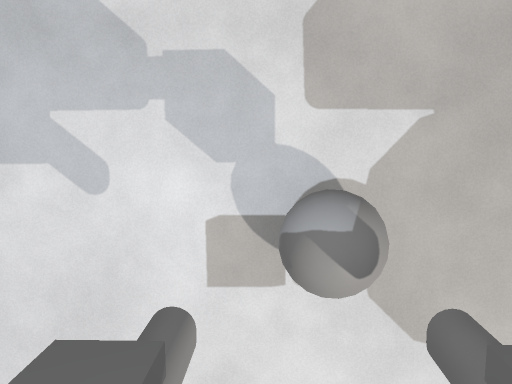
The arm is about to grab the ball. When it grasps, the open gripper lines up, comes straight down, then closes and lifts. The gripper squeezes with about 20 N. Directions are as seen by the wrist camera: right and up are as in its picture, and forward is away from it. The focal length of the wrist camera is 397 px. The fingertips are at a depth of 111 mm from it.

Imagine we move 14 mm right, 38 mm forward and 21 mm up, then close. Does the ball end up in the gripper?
Yes

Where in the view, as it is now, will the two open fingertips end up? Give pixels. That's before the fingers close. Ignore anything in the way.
(249, 239) and (418, 239)
